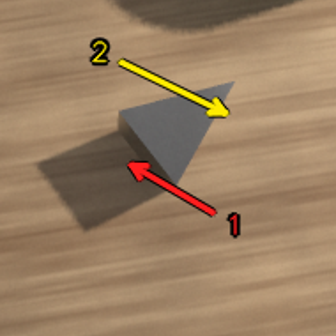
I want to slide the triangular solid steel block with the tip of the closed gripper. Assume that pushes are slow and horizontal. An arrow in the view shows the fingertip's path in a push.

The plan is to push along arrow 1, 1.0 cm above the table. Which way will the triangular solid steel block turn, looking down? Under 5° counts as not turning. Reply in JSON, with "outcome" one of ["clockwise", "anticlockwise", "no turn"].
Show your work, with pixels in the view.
The push goes from [212, 212] to [131, 165].
In the view, it goes mostly left.
The center of mass is at [171, 134]. Projected to the push's height, it's at [168, 138].
The push's line passes below the center of mass.
Pushing left, below the center of mass, turns it clockwise.
Answer: {"outcome": "clockwise"}
